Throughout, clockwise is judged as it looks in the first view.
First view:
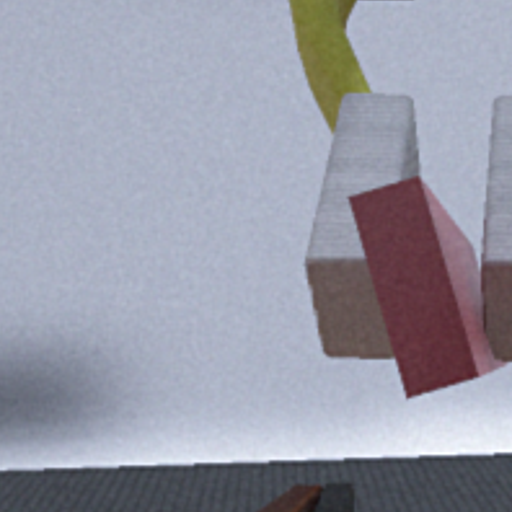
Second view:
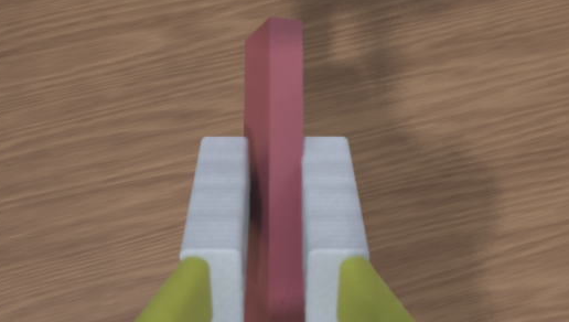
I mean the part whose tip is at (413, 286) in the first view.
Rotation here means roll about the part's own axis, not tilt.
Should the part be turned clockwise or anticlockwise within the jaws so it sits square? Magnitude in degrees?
Clockwise, 18°
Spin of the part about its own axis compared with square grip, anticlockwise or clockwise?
Anticlockwise
